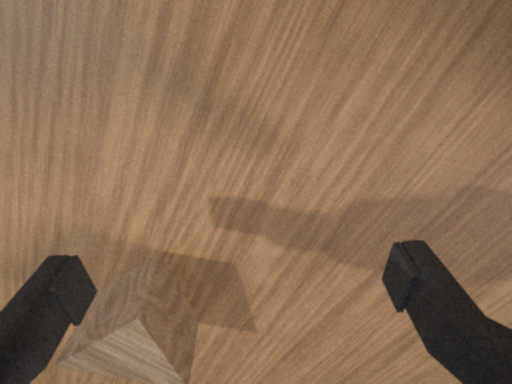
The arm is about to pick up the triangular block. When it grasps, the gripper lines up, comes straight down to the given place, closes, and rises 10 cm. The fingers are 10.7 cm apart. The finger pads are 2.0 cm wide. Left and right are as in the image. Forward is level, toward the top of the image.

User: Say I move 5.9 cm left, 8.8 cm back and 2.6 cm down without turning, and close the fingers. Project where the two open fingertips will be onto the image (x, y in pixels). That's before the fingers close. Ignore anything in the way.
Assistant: [57, 337] and [234, 330]

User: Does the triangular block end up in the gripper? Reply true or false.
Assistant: true

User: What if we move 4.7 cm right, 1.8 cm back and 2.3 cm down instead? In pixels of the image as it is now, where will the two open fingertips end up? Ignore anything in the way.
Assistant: [226, 258] and [455, 248]

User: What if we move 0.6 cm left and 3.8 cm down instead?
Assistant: [113, 209] and [341, 199]

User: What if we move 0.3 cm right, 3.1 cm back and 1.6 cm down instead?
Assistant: [133, 290] and [361, 280]

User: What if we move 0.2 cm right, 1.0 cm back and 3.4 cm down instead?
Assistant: [134, 231] and [357, 221]

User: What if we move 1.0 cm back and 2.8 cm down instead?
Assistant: [124, 239] and [356, 229]

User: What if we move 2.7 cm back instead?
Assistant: [110, 317] and [369, 306]

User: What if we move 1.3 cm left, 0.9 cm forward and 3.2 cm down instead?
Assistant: [85, 202] and [332, 191]
